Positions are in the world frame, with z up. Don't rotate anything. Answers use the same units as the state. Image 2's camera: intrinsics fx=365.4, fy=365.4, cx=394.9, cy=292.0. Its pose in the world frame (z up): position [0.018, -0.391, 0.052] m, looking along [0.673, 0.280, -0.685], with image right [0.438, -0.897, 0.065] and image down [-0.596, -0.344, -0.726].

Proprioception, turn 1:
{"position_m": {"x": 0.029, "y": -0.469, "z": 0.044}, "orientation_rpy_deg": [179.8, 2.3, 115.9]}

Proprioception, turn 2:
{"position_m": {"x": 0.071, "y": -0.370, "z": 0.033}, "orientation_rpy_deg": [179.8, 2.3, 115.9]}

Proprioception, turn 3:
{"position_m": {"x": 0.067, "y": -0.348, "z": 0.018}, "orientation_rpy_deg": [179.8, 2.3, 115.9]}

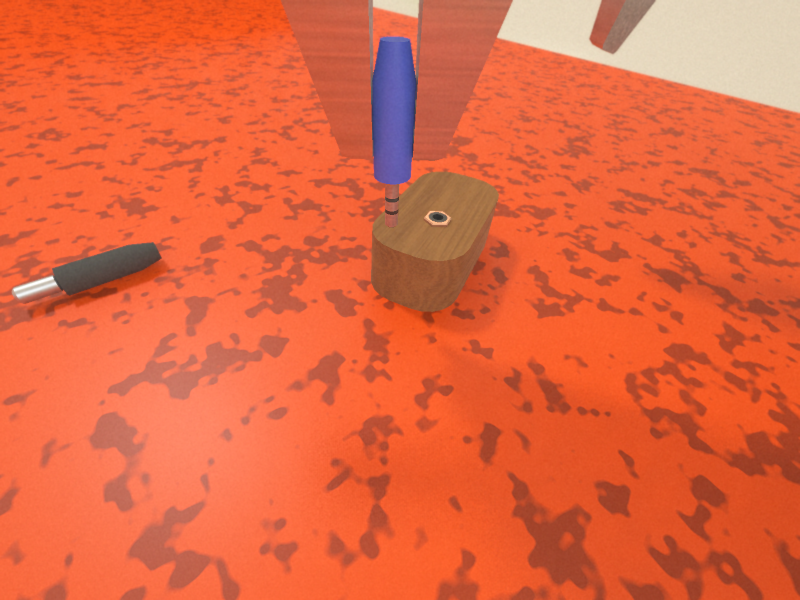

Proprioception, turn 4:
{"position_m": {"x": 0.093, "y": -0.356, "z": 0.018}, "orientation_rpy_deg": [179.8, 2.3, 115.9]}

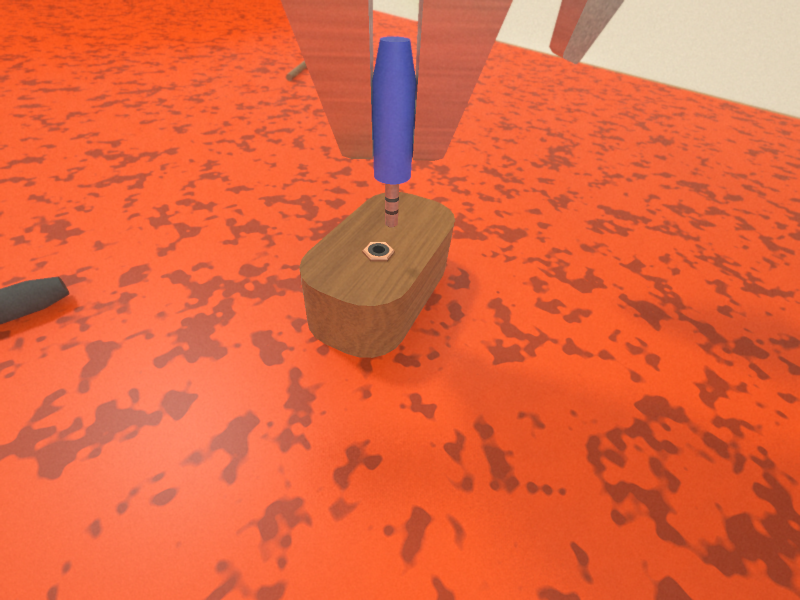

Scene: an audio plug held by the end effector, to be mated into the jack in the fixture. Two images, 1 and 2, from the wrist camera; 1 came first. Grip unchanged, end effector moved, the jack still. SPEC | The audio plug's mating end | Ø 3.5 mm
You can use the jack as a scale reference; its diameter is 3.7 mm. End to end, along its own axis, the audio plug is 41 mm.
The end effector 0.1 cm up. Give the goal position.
{"x": 0.093, "y": -0.356, "z": 0.019}
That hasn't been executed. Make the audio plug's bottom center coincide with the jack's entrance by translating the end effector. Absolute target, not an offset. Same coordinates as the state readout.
{"x": 0.094, "y": -0.352, "z": 0.007}
